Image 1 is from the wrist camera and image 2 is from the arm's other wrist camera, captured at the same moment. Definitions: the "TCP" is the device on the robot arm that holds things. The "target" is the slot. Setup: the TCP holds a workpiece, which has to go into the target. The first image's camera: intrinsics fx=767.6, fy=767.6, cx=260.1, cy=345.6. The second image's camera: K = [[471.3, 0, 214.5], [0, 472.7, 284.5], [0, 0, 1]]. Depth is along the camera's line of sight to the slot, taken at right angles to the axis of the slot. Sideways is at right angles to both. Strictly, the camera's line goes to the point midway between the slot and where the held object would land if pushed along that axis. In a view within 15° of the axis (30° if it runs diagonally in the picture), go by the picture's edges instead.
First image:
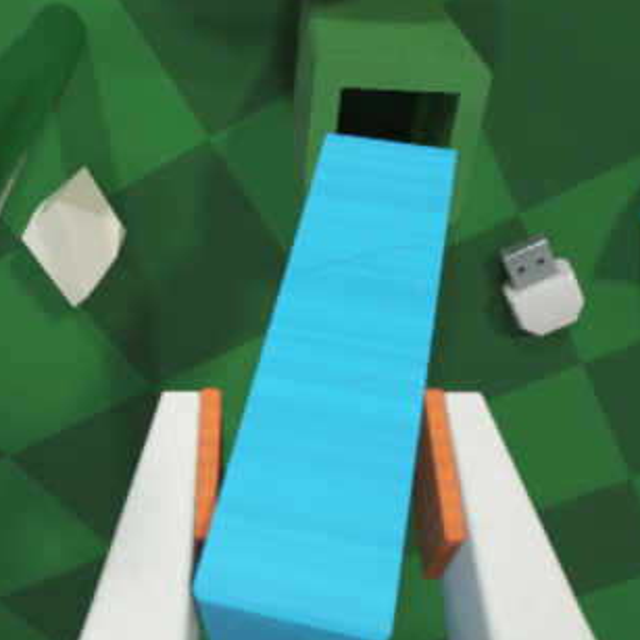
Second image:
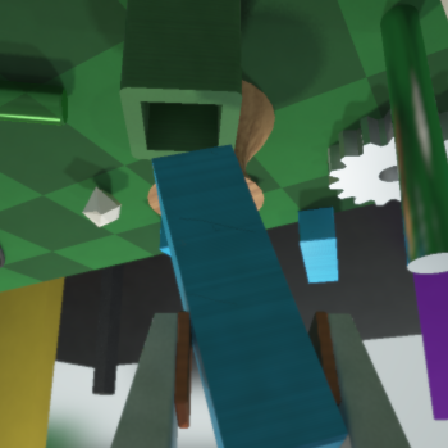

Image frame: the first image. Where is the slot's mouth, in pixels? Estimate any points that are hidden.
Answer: (391, 147)

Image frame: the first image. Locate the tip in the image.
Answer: (384, 188)

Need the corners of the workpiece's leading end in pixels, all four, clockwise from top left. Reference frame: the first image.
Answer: (331, 134), (451, 150), (432, 236), (326, 220)

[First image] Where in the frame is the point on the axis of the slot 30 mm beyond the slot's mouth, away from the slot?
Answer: (419, 226)

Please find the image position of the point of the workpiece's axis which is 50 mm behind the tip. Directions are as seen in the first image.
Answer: (330, 442)

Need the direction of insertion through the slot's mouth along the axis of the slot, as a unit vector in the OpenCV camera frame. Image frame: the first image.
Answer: [-0.01, -0.61, 0.79]

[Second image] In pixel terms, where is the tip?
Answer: (193, 179)

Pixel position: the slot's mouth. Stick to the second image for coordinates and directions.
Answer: (182, 129)

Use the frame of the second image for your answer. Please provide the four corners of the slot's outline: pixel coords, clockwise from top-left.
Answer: (140, 101), (222, 104), (217, 152), (147, 150)

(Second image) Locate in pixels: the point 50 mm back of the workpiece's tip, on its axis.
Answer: (244, 340)

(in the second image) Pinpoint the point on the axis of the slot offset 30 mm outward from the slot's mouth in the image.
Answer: (179, 226)

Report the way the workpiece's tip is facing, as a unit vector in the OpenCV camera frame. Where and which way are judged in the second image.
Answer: [-0.24, -0.80, 0.55]

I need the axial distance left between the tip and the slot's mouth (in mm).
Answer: 16 mm

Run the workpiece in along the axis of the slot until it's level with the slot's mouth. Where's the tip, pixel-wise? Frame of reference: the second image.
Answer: (194, 128)

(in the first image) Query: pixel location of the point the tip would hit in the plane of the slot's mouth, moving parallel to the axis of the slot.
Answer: (372, 148)

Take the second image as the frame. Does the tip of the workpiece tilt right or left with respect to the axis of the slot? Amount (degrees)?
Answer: left, 13 deg

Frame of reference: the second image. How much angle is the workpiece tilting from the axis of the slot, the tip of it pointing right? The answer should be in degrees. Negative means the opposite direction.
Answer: -13

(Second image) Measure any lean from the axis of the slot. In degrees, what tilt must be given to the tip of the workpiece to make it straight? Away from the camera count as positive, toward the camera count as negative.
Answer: -17°

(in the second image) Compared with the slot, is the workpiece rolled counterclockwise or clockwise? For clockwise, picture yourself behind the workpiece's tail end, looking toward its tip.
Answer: counterclockwise
